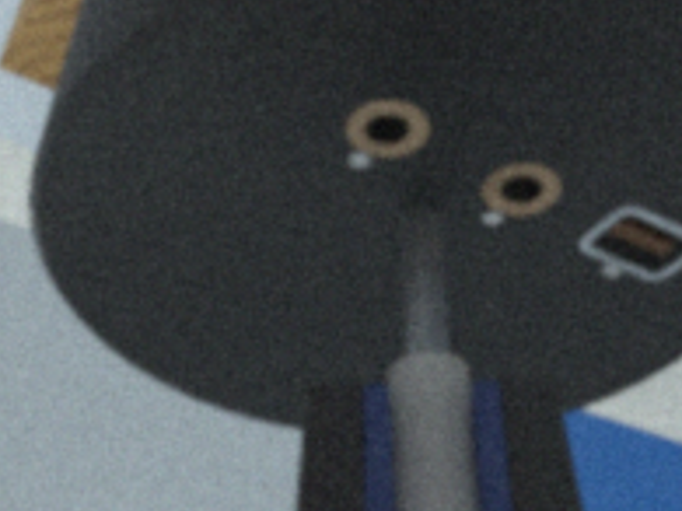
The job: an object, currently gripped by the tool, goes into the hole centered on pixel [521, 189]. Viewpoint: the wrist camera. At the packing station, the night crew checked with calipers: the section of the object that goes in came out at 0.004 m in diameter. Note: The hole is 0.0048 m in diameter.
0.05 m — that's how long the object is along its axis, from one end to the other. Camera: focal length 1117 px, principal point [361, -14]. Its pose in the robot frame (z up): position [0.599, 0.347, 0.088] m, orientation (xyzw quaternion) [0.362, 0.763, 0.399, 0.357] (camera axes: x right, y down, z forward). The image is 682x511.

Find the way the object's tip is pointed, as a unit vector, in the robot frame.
[0.39, -0.06, -0.92]
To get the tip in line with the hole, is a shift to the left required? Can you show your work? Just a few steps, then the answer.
Tip at [421, 212], hole at [521, 189]
Gap along the axis ≈ 0.3 mm
Pushed straight in, it lands at [420, 209]
Its miss has a component of 102.1 px to the left
Scale that way ≈ 9.3 px/mm
Offset = 102.1 / 9.3 = 11.0 mm
So: no
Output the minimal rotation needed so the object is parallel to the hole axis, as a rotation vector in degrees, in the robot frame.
[3, -5, 2]
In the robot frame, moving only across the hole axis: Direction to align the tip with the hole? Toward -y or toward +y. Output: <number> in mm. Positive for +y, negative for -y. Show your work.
Move to the right ≈ 11.0 mm, along [-0.57, 0.76, -0.30]
Move further from the camera ≈ -2.0 mm, along [0.68, 0.65, 0.36]
y: 11.0 × 0.76 + -2.0 × 0.65 = 7.1 mm
So: 7.1
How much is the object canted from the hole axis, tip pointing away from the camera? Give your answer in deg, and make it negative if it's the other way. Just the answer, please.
-6
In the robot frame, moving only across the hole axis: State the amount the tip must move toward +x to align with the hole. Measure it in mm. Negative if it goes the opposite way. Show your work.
Move to the right ≈ 11.0 mm, along [-0.57, 0.76, -0.30]
Move further from the camera ≈ -2.0 mm, along [0.68, 0.65, 0.36]
x: 11.0 × -0.57 + -2.0 × 0.68 = -7.6 mm
So: -7.6
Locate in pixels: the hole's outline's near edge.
[520, 175]
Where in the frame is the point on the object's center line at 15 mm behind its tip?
[427, 341]
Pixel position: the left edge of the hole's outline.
[499, 191]
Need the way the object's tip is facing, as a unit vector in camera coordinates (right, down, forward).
[-0.01, -0.72, 0.70]
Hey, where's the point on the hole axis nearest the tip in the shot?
[521, 191]
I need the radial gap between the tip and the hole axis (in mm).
11.2
